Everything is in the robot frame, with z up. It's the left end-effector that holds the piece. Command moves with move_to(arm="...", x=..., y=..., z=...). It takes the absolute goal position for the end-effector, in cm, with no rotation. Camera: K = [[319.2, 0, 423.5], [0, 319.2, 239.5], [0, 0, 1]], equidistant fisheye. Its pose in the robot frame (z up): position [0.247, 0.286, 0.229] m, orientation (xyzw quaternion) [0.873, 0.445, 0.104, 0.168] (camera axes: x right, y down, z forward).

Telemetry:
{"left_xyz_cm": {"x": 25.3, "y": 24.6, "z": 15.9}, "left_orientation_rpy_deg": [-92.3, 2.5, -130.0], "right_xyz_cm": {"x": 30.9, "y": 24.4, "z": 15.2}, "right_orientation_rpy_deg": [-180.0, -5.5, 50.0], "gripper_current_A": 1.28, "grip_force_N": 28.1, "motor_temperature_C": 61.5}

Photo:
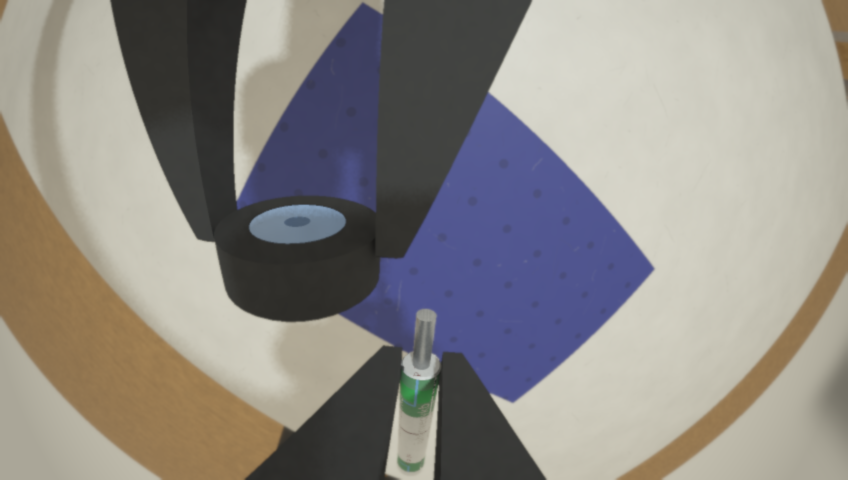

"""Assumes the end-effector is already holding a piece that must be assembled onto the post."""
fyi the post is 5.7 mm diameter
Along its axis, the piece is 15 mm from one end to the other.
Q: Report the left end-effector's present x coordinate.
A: 25.3
